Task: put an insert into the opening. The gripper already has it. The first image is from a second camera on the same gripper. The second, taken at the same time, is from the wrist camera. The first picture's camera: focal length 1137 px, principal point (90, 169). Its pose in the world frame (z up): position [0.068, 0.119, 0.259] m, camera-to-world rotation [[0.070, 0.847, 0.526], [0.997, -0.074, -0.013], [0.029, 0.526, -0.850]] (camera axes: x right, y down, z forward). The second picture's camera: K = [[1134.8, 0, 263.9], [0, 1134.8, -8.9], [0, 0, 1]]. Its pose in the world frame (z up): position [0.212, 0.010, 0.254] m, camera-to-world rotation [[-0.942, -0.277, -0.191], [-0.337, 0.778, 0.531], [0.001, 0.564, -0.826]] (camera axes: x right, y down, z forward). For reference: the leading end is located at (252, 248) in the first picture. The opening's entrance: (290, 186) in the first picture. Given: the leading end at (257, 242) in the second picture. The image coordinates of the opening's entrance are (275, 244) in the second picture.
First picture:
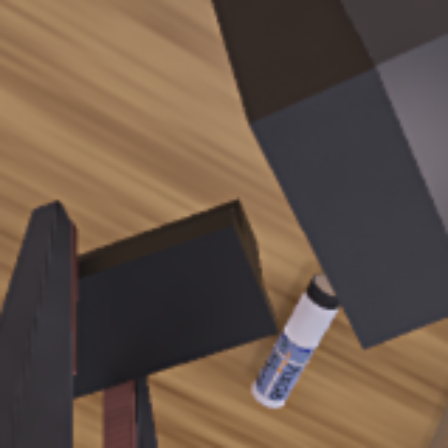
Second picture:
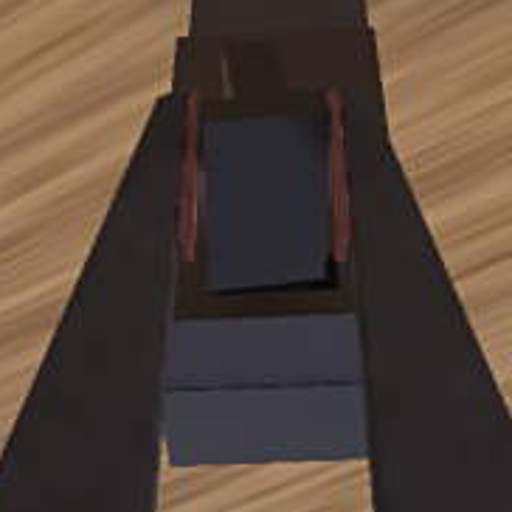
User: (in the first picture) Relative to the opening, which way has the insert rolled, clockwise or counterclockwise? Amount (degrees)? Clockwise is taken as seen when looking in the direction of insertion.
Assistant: counterclockwise, 9 degrees

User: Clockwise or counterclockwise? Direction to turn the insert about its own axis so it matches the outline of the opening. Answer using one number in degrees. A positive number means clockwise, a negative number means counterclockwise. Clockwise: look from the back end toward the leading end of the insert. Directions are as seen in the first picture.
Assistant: 9

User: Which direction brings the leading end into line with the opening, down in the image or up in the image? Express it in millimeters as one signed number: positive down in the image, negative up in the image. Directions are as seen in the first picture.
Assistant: -6.1

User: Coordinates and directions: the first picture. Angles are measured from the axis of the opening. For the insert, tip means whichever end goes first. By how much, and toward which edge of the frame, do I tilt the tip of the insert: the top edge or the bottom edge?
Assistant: 4° toward the top edge

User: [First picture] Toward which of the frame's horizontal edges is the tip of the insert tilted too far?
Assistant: Toward the bottom edge

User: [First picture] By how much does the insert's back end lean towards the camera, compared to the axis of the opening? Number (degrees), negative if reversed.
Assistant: 1

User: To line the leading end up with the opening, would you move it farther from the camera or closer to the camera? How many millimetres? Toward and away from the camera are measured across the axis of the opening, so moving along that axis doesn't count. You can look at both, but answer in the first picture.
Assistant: farther, 4.6 mm

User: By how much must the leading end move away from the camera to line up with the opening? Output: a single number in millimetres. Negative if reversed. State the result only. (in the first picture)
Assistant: 4.6
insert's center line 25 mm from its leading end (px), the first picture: (95, 302)
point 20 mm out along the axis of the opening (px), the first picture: (169, 239)
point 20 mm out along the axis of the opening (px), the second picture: (267, 158)
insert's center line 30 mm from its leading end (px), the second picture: (257, 95)
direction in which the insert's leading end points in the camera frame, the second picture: [0.00, 0.84, 0.54]
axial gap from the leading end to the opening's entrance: 8.4 mm
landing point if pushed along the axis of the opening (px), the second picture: (261, 277)
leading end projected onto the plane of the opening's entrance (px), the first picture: (306, 226)
